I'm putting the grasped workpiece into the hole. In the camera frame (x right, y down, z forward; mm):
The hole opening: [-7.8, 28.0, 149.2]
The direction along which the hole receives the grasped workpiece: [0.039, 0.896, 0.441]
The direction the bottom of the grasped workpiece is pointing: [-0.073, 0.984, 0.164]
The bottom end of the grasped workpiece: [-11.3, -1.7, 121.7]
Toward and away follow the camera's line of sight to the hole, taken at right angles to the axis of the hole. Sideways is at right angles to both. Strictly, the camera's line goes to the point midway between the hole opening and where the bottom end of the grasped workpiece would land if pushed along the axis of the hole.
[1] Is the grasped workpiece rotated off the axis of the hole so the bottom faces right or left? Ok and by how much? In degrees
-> left, 8°

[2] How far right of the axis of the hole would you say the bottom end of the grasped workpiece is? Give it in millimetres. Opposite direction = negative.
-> -3.2

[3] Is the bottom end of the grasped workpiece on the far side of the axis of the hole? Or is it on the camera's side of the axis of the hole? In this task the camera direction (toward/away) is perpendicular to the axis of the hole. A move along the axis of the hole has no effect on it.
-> camera's side

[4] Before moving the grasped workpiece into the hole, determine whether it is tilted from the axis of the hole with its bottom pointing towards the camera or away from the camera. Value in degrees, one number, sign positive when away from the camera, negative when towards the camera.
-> -16
